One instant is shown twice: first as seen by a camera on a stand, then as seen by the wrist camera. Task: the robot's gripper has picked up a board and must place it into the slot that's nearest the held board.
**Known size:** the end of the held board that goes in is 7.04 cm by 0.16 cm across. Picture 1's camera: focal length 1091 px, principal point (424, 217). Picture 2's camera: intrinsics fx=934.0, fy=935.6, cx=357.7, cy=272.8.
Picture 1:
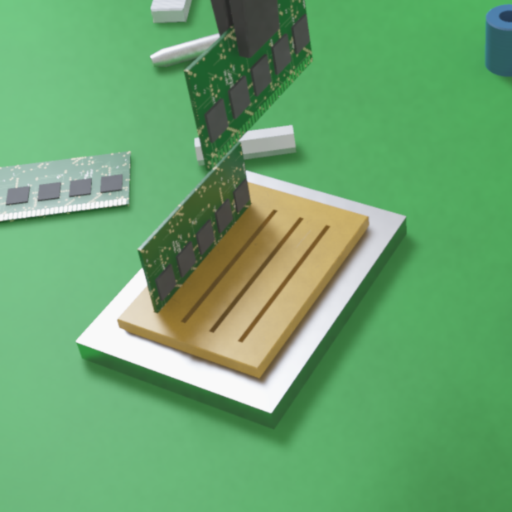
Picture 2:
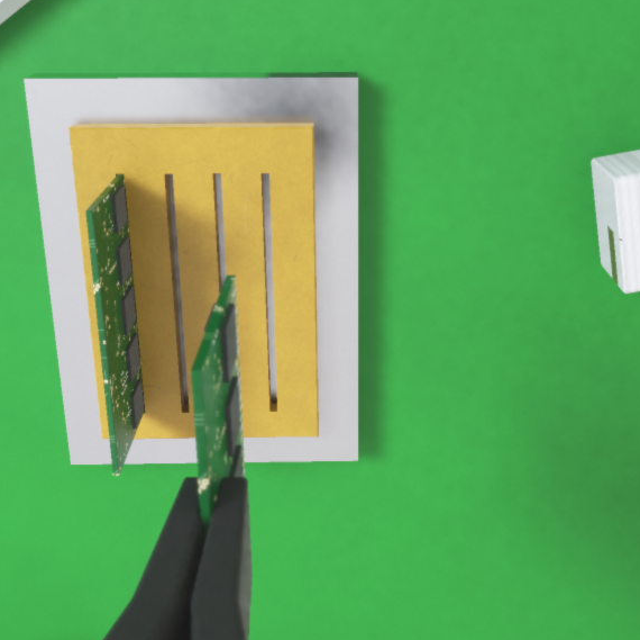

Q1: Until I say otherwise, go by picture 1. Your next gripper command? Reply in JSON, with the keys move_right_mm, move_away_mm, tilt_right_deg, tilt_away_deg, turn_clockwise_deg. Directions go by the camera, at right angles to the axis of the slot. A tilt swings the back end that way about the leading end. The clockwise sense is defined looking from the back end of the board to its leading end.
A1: {"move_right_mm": -0.5, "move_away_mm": -1.7, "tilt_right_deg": 1, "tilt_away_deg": -1, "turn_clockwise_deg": 0}
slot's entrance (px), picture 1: (286, 280)
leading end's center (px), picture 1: (262, 112)
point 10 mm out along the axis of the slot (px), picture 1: (283, 262)
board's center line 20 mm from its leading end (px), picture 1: (254, 64)
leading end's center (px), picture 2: (239, 443)
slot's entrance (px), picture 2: (269, 298)
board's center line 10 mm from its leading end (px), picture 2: (233, 471)
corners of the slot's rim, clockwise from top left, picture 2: (261, 176), (269, 176), (277, 409), (269, 409)
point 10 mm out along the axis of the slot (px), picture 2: (267, 311)
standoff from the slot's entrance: 81.3 mm
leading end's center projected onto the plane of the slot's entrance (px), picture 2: (267, 292)
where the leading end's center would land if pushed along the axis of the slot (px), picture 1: (287, 277)

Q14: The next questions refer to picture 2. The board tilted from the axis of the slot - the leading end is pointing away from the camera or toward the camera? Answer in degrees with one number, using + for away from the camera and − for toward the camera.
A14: 0

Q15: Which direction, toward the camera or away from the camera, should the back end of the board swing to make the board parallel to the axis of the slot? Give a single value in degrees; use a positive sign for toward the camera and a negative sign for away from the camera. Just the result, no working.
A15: 0
